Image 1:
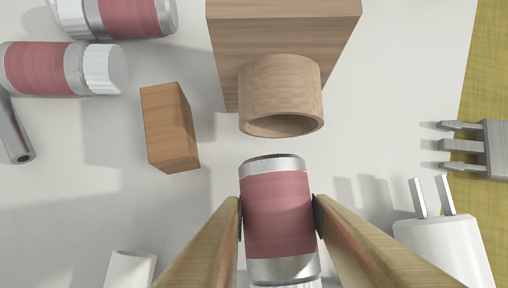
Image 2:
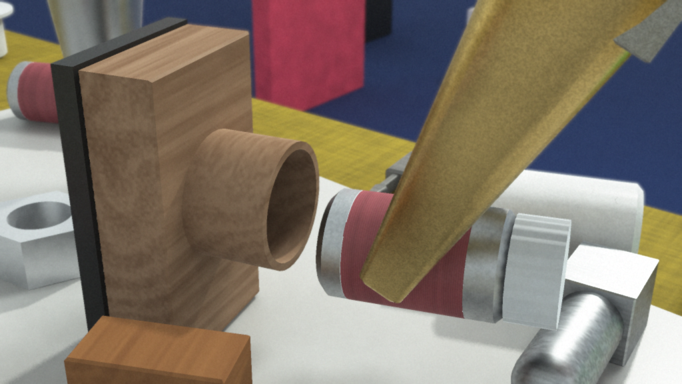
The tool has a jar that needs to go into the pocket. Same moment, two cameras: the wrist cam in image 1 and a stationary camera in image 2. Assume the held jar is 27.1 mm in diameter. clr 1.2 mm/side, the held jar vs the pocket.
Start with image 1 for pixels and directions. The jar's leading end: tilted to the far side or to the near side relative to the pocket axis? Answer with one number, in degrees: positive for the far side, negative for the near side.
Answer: +1
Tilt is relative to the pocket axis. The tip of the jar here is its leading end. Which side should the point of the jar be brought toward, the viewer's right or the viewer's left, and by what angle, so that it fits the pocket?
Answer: The viewer's right, 4°
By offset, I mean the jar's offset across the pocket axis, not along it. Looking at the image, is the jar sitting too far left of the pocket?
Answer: Yes
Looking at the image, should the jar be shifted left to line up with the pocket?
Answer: No
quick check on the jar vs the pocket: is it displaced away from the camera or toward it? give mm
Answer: away from the camera, 5 mm
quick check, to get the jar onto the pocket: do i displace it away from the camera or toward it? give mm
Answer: toward the camera, 5 mm
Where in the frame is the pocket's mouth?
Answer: (281, 126)
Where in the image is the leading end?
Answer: (271, 160)
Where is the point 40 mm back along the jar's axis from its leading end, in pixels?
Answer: (283, 266)
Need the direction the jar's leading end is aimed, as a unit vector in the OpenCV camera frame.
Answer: [-0.10, -0.96, 0.27]
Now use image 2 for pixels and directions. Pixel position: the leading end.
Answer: (331, 240)
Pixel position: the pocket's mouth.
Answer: (292, 206)
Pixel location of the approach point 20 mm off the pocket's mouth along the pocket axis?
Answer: (365, 220)
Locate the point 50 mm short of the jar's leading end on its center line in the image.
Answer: (534, 270)
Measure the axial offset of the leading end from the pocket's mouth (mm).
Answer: 13 mm
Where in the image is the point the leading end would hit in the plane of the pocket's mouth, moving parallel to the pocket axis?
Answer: (286, 231)
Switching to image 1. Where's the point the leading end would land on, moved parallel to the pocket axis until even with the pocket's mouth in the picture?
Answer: (269, 131)
